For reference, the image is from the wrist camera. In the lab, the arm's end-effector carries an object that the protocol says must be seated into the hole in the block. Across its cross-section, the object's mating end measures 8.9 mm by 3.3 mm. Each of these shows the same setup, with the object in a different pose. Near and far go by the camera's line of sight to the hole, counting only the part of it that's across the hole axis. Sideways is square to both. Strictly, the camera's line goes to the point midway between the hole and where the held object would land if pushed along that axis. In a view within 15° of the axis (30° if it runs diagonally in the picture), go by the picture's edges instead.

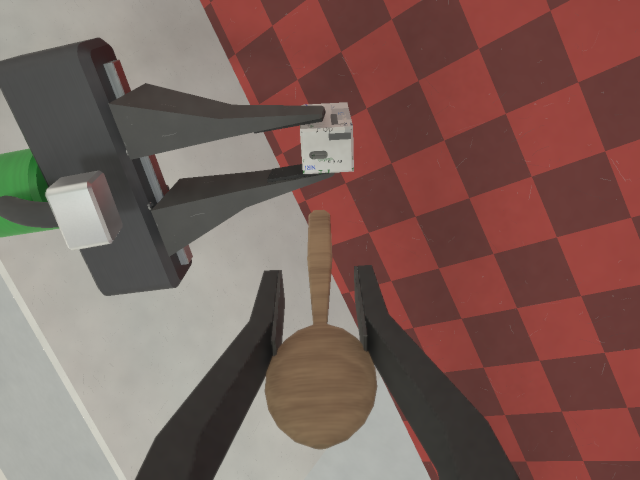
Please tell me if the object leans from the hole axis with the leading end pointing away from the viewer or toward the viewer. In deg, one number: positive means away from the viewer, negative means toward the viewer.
+0.3

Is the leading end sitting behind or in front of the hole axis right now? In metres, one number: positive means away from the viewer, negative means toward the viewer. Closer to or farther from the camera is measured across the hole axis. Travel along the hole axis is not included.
0.000

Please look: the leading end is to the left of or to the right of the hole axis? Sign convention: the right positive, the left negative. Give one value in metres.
0.000

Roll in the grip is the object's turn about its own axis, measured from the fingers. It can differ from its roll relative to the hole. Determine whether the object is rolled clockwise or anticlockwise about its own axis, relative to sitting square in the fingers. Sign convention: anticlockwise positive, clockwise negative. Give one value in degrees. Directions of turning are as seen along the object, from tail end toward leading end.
0.0

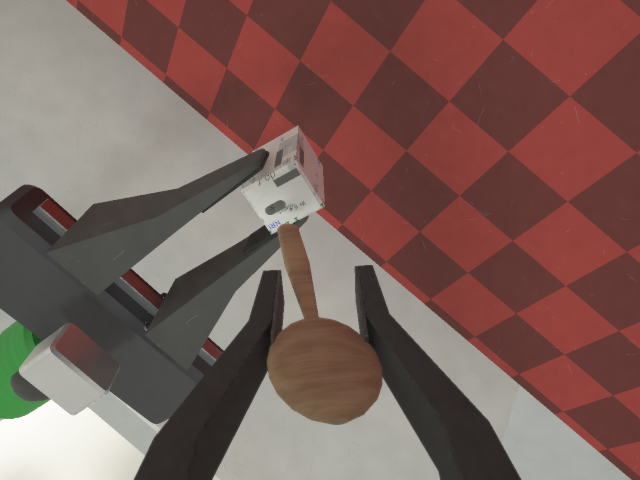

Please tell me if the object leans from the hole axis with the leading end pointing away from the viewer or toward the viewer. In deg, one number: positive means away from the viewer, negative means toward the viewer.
+7.5

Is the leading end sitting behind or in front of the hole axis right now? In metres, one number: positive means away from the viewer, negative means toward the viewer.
+0.001

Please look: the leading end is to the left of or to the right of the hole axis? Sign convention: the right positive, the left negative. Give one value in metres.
+0.006

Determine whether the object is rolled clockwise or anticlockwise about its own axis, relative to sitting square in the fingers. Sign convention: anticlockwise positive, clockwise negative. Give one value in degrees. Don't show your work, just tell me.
-3.4

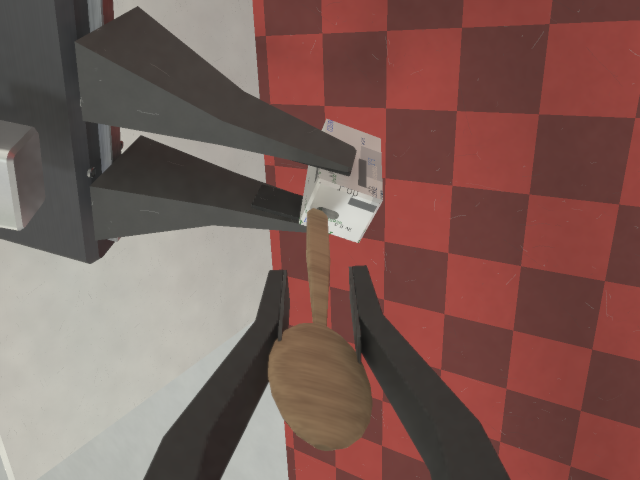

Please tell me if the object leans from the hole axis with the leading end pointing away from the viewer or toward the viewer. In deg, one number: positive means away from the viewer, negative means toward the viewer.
+12.1

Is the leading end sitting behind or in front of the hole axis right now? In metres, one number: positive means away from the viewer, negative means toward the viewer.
-0.001

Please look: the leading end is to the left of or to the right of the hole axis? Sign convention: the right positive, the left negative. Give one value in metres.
-0.004

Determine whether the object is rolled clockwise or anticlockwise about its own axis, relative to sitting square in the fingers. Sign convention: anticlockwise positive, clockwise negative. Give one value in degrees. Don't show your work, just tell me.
-24.7

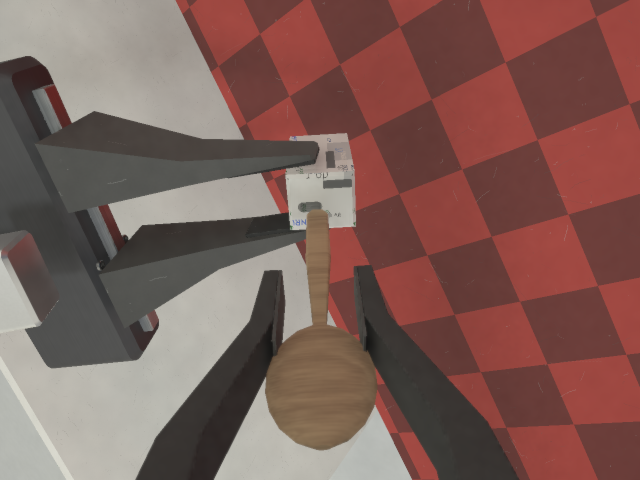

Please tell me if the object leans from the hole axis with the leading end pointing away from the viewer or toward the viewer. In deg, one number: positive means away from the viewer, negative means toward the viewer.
0.0

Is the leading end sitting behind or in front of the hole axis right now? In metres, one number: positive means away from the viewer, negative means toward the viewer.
+0.002

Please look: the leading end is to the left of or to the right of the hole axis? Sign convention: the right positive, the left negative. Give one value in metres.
+0.003

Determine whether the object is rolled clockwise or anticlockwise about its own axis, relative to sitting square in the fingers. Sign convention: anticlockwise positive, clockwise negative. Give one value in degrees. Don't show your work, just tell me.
0.0

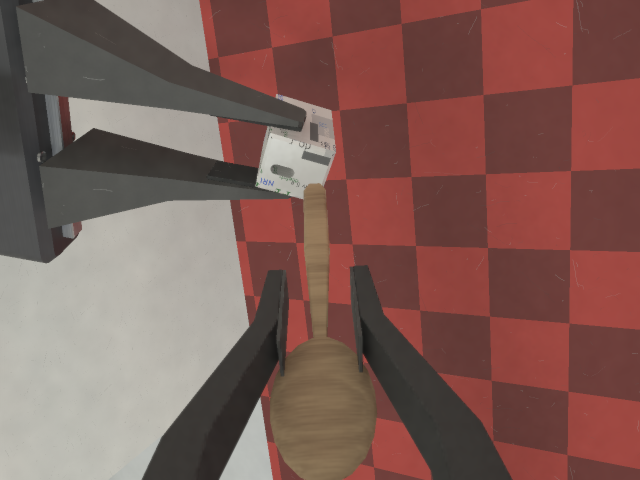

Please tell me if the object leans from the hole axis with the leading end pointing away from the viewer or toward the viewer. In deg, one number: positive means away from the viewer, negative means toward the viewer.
-8.7

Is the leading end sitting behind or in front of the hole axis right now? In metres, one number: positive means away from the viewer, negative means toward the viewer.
+0.001

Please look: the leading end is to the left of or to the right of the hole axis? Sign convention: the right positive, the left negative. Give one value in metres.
+0.013

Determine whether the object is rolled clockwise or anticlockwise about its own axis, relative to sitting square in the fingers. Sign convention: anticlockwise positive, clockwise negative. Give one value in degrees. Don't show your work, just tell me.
0.0

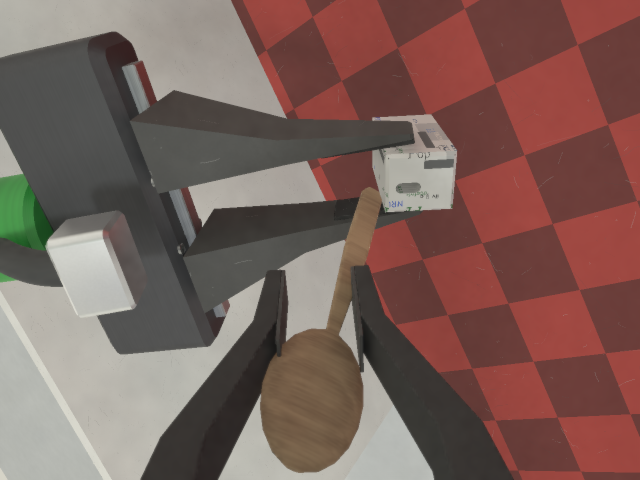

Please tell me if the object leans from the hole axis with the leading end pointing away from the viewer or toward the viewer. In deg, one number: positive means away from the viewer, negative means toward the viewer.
-4.2

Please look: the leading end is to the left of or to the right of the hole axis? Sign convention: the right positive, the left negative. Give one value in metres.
-0.014

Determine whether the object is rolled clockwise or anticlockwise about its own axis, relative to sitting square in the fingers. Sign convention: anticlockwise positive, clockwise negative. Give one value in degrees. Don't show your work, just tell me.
-27.1

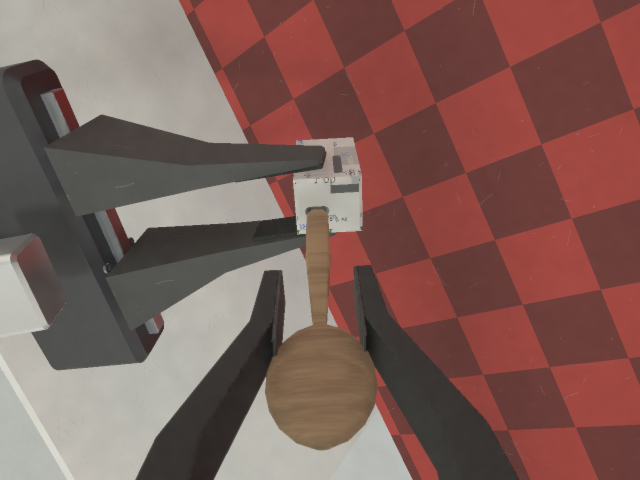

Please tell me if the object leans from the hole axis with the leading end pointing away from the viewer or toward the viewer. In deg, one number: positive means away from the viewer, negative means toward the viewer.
0.0

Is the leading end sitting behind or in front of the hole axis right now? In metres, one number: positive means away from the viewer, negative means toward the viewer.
0.000

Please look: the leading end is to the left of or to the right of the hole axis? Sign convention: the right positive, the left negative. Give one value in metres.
0.000

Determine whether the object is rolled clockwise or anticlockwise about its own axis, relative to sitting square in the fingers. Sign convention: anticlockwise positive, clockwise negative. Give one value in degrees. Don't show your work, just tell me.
0.0

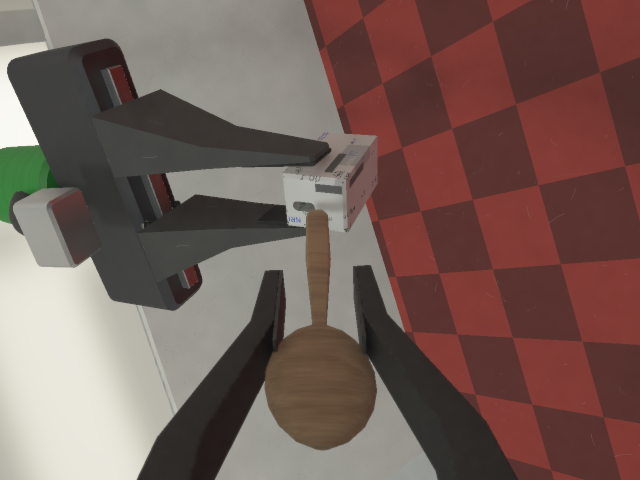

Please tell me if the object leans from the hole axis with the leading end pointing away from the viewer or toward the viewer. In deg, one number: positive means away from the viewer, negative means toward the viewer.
+14.7

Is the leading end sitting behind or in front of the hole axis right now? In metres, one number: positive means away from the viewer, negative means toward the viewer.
-0.005

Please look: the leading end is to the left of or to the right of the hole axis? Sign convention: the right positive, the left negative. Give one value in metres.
+0.006

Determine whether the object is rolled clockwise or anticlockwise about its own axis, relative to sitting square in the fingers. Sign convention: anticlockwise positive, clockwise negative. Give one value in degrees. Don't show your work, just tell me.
-5.8
